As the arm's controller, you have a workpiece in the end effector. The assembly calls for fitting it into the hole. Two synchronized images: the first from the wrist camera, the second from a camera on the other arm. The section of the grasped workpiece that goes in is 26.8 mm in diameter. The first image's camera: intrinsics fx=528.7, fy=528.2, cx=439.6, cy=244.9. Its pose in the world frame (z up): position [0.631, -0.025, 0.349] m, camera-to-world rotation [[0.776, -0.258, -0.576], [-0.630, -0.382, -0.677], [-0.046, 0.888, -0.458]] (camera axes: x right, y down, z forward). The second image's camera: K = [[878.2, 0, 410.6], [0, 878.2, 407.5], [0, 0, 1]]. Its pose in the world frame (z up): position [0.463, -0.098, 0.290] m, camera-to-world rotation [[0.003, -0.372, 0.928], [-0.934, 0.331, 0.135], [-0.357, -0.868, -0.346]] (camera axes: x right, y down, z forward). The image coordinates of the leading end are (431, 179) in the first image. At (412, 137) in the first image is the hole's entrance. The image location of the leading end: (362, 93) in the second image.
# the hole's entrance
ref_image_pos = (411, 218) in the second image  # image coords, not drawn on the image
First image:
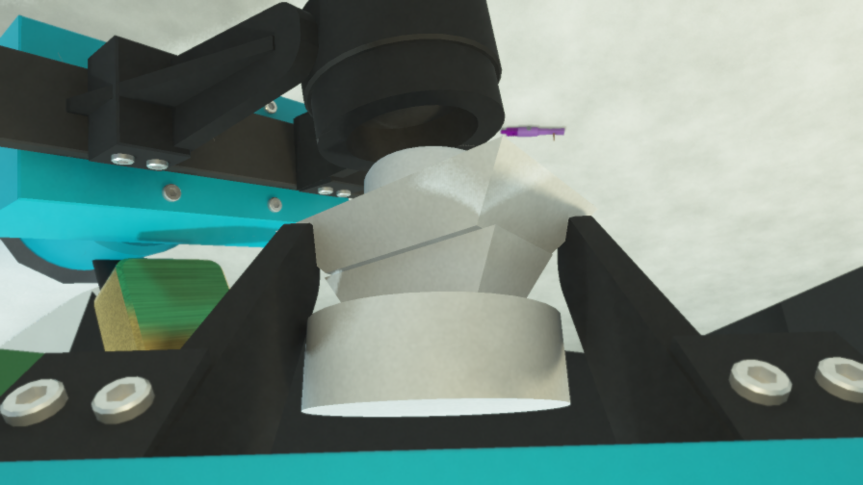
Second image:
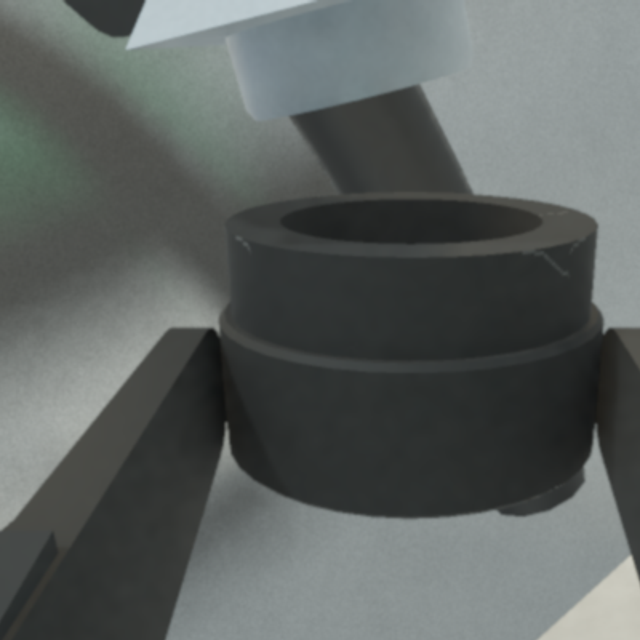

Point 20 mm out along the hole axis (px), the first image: (428, 222)
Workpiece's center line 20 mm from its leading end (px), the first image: (433, 273)
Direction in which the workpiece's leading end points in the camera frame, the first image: [-0.03, -0.94, 0.35]
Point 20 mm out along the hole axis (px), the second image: (411, 27)
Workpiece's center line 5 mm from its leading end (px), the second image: (351, 47)
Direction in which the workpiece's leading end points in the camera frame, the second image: [0.23, 0.90, 0.38]
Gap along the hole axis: 13.2 mm
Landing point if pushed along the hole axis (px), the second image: (364, 208)
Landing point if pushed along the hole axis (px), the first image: (419, 119)
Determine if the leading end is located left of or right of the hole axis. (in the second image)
Left
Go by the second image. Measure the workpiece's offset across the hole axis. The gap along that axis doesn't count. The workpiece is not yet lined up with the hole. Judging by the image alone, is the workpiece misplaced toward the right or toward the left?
Toward the left
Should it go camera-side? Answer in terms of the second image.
Yes.
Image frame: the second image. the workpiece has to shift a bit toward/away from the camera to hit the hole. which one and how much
toward, 7.0 mm
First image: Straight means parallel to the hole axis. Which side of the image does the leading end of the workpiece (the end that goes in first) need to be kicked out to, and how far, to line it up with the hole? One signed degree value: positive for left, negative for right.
9°
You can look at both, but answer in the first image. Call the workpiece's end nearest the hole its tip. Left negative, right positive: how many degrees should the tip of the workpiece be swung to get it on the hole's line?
-9°
